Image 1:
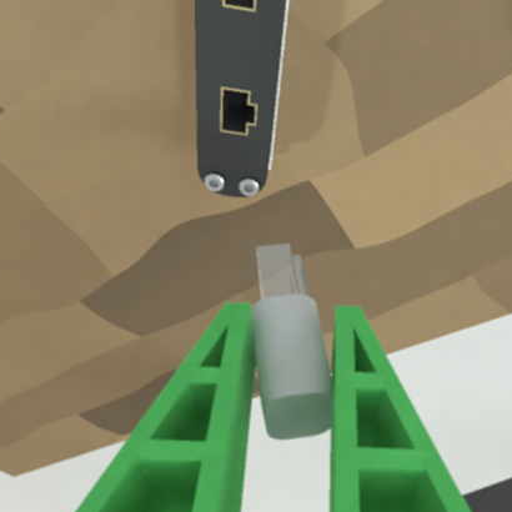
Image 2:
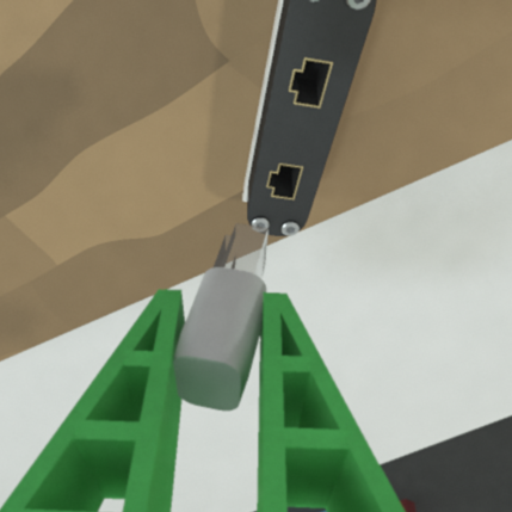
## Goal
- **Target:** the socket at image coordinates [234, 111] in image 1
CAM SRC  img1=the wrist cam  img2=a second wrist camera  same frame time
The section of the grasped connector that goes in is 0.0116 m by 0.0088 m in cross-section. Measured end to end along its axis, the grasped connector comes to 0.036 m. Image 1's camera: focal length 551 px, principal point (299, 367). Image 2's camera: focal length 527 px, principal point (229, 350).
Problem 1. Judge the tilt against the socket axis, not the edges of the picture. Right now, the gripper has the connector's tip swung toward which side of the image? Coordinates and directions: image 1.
Left

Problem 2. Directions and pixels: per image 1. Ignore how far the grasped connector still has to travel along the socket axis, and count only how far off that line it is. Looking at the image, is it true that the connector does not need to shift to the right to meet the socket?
Yes

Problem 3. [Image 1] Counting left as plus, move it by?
14.8 mm

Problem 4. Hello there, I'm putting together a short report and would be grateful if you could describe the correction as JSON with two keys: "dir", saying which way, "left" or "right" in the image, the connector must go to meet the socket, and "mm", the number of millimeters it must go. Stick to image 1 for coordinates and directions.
{"dir": "left", "mm": 14.8}

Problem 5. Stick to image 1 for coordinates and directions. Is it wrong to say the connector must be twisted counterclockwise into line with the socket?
Yes

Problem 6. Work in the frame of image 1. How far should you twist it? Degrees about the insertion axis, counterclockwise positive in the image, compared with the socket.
-8

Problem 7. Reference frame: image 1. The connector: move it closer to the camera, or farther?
Farther
